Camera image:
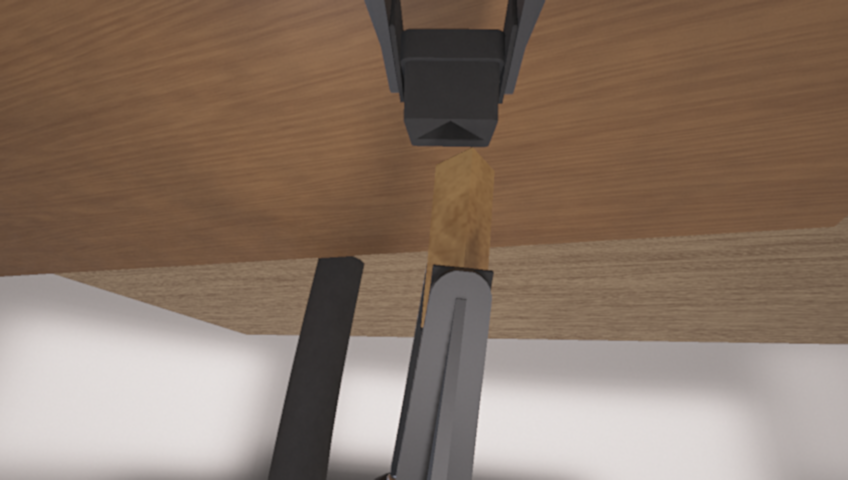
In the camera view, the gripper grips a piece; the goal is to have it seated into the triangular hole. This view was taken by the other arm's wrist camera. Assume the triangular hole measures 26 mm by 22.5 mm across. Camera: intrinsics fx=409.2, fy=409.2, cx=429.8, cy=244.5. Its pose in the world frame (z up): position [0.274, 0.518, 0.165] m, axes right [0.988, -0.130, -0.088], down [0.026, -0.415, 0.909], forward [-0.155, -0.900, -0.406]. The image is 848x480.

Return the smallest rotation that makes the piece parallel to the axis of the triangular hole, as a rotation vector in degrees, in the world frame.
[10, 2, 1]

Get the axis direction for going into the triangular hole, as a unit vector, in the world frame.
[0.00, 0.40, -0.92]

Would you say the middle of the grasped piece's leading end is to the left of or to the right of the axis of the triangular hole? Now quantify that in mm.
6 mm right

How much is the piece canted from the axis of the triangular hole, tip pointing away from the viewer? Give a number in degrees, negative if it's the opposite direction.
9.4

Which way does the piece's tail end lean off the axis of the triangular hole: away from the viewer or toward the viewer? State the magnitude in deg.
9.4° toward

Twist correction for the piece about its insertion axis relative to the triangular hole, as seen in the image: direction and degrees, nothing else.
counterclockwise 4.3°

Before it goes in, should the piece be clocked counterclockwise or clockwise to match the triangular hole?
counterclockwise

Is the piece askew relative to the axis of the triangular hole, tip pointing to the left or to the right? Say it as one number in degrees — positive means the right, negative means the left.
2.8

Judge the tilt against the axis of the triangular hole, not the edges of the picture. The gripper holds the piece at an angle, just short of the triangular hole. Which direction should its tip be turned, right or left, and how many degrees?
Left, 2.8 degrees

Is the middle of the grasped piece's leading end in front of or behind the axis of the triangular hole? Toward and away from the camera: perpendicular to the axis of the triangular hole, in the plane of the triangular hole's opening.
In front

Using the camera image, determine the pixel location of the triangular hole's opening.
[450, 134]

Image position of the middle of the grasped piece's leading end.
[467, 160]

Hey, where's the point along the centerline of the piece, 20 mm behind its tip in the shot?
[463, 216]

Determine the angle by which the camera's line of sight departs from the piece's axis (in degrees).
68.0

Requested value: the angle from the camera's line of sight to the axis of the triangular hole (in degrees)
74.1

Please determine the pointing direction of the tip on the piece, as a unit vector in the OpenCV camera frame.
[0.09, -0.98, 0.17]

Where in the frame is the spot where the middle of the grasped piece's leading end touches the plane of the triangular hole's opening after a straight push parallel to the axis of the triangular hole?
[468, 130]

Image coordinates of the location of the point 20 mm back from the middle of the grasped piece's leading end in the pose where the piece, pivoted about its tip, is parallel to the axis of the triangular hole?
[466, 218]
